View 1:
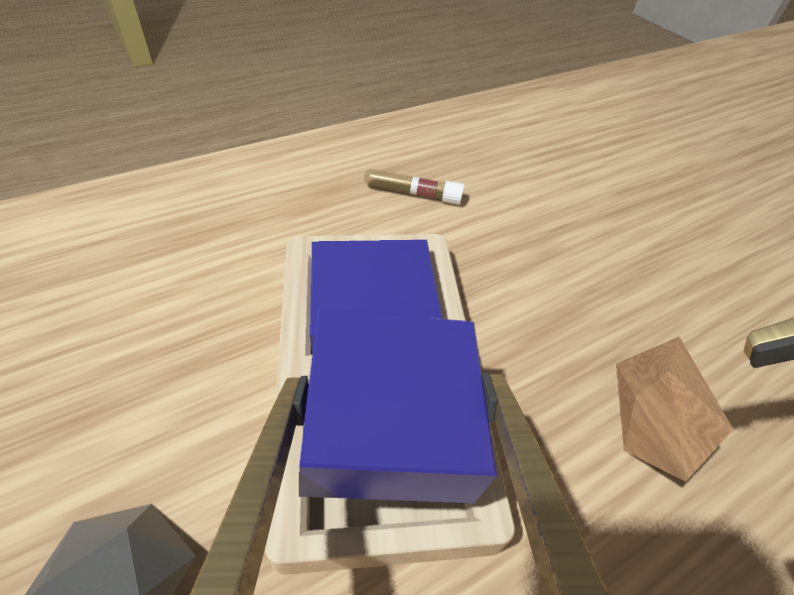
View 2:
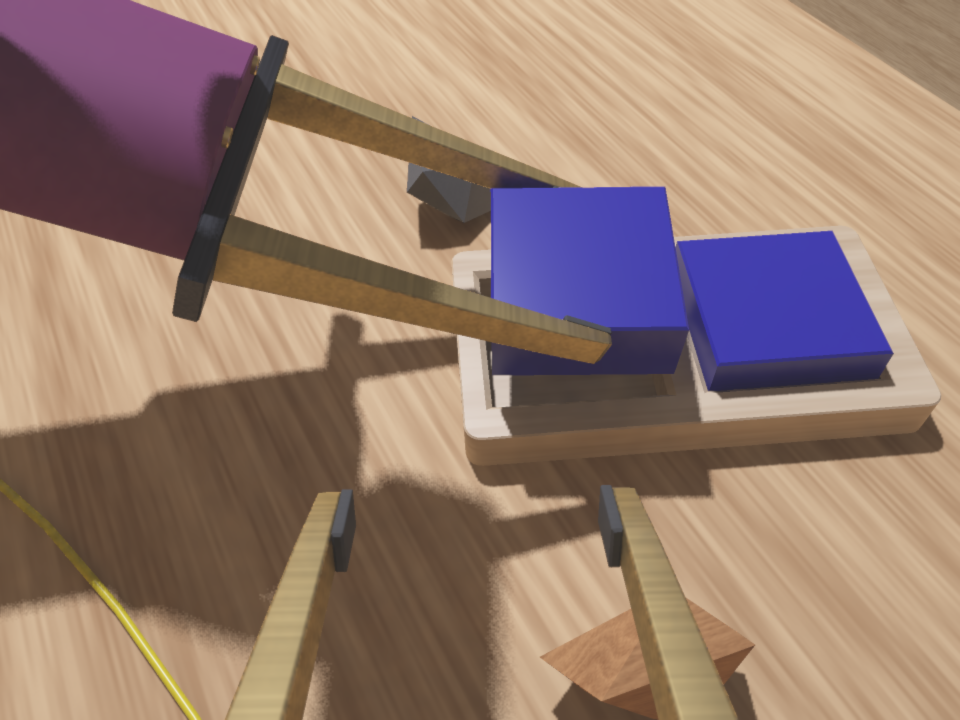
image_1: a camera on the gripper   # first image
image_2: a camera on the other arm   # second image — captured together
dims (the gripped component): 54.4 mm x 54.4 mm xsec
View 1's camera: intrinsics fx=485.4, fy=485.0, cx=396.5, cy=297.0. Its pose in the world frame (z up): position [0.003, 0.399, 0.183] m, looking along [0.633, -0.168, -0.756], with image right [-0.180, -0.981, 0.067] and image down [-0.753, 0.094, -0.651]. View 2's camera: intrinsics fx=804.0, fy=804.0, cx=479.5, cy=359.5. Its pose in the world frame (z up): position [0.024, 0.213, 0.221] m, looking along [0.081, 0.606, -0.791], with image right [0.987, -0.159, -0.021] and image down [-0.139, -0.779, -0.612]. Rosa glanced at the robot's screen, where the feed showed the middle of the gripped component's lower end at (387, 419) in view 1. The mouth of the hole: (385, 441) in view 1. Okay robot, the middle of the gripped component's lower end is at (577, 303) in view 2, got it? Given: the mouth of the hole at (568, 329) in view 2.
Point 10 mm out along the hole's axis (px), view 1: (387, 428)
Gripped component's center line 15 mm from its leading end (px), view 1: (394, 398)
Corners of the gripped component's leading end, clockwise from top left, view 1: (317, 349), (455, 360), (470, 501), (301, 494)
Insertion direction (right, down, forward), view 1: [-0.07, 0.65, 0.76]
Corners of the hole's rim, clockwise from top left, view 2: (478, 274), (634, 264), (668, 390), (492, 404)
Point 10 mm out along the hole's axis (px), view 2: (570, 309)
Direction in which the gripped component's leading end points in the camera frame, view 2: [0.02, 0.54, 0.84]
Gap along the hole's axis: 13.1 mm
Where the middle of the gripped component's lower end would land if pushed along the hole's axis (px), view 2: (574, 329)
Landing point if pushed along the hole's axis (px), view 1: (385, 435)
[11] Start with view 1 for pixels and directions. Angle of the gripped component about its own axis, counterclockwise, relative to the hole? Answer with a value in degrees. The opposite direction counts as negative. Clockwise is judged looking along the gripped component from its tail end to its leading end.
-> -5
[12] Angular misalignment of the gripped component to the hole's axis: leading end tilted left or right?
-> Left
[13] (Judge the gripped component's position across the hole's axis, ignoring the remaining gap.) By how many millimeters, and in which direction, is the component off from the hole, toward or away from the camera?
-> 2.0 mm away from the camera
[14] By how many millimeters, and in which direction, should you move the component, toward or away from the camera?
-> 2.0 mm toward the camera
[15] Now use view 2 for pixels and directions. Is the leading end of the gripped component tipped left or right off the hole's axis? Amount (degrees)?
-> 1° left
